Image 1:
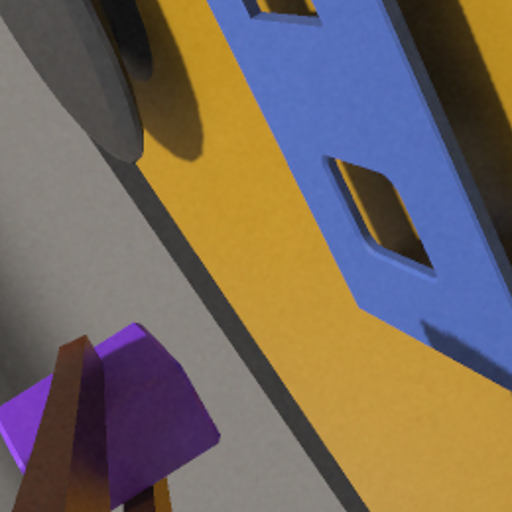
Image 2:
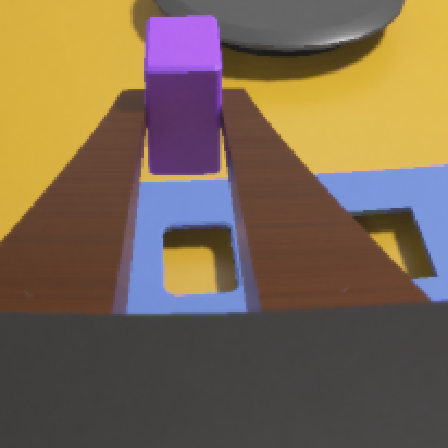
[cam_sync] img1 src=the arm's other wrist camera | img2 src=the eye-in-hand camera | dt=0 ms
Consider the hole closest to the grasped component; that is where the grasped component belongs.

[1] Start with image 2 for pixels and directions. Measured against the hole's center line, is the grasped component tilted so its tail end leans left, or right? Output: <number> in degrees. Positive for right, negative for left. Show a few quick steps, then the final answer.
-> Leading end at (184, 146)
20 mm back along its center line: (182, 67)
If it were straight, that would be at (182, 68)
The difference has a component of 0.3 px left
At about 5.03 px/mm, that's 0.3 / 5.03 = 0.1 mm
Its tail end leans asin(0.1 / 20) = 0° that way
Answer: 0

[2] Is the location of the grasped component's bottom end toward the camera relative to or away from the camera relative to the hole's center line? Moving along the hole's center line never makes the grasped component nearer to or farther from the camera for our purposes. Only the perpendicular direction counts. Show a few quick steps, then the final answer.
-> Image 2: leading end at (184, 146), hole at (198, 256)
Image 1: leading end at (179, 377), hole at (377, 217)
Let g be the gap along the axis, d the offset away from image 2's camera, and s the offset to the right in image 2
s ≈ -3.1 mm
In image 2 it looks 23.5 mm out along the axis: 0.69 g + 0.72 d + 0.01 s = 23.5
In image 1 it looks 35.2 mm out along the axis: 0.96 g + 0.26 d - 0.13 s = 35.2
Solving: g = 37.0 mm, d = -2.8 mm
Answer: toward

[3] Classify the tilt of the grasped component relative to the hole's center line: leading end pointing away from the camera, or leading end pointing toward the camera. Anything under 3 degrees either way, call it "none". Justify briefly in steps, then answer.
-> If it were straight, the grasped component would be seen about 51° from end-on
It's seen about 53° from end-on
Its tail end leans 53 - 51 = 2° away from the camera, so its leading end points toward the camera
Answer: none

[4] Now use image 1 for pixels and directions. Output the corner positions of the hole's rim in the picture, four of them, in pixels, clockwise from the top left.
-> (319, 155), (391, 179), (439, 284), (364, 250)

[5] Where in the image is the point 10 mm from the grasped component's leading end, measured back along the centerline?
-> (121, 414)

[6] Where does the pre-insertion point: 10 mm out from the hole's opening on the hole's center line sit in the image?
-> (319, 254)

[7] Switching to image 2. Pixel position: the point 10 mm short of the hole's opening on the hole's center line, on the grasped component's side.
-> (198, 227)

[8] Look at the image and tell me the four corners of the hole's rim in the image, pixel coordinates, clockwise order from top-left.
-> (161, 224), (229, 221), (238, 290), (165, 293)

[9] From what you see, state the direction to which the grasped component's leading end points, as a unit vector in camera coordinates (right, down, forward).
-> [0.01, 0.86, 0.51]

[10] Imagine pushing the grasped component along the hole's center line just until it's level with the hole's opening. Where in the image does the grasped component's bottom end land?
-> (185, 265)

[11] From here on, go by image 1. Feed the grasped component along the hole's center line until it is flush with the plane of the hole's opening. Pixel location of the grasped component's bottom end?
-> (394, 240)
